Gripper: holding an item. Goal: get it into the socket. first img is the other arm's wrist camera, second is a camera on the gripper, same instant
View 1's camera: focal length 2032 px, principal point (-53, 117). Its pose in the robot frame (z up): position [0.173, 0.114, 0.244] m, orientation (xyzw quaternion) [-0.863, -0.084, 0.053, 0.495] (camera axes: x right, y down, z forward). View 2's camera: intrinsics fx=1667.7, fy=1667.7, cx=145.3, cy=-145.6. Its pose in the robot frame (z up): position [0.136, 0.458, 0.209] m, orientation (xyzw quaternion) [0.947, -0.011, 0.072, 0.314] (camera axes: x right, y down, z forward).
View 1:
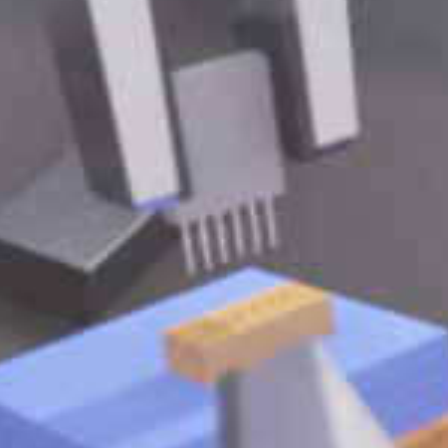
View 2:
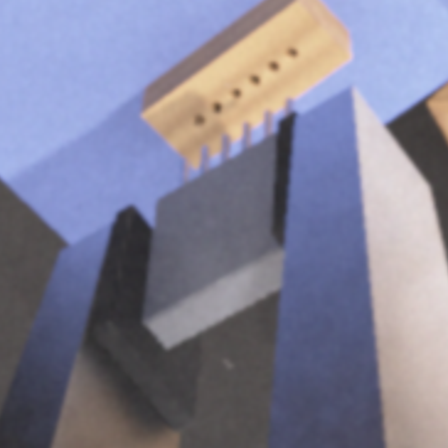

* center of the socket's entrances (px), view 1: (246, 312)
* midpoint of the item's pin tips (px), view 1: (232, 258)
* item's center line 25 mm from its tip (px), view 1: (205, 74)
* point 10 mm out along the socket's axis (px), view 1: (235, 240)
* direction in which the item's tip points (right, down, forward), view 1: [0.17, 0.95, 0.24]
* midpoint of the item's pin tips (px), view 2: (236, 131)
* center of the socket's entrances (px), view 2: (244, 87)
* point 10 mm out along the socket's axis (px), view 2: (243, 139)
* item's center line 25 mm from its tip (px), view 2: (230, 288)
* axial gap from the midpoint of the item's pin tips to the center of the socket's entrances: 7.8 mm
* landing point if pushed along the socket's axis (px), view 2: (238, 91)
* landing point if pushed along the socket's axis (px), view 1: (240, 314)

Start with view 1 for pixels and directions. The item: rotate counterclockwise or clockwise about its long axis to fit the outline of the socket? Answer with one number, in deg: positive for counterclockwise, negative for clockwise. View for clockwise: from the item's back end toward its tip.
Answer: 6

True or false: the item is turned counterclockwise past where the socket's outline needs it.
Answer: False

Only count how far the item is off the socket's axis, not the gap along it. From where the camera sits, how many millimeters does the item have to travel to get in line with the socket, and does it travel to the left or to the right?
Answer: 0.7 mm, to the right

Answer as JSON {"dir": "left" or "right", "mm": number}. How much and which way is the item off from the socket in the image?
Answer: {"dir": "left", "mm": 0.7}

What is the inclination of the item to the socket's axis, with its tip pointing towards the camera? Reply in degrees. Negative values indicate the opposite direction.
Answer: 0

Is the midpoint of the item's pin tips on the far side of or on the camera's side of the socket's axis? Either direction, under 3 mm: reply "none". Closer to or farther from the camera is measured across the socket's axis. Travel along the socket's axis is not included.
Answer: none
